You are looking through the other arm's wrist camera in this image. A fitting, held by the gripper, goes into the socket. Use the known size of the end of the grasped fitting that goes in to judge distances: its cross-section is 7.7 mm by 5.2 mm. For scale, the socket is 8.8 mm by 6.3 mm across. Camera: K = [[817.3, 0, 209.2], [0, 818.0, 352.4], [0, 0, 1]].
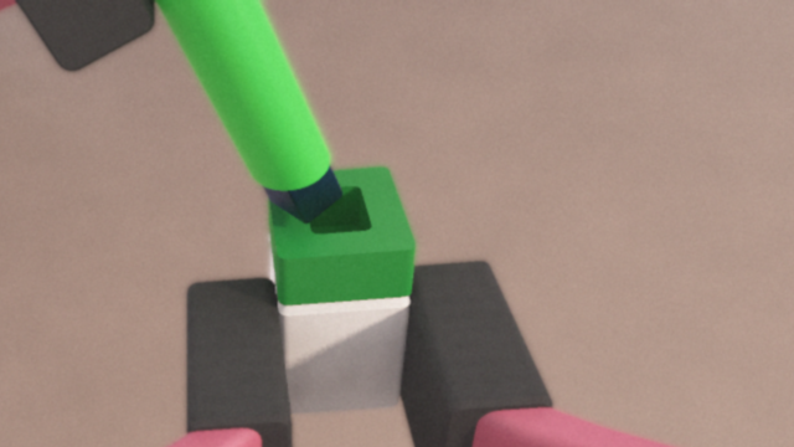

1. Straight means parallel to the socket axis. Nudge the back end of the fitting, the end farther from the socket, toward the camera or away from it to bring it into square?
Away from it

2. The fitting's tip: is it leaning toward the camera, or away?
away

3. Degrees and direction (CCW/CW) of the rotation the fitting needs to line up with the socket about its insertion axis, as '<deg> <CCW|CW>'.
27.2 CW

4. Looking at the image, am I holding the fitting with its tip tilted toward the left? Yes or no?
No

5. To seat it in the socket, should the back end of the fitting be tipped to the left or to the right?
right

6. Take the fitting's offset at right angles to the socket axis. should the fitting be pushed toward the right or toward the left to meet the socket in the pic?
toward the right

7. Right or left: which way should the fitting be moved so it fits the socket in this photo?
right
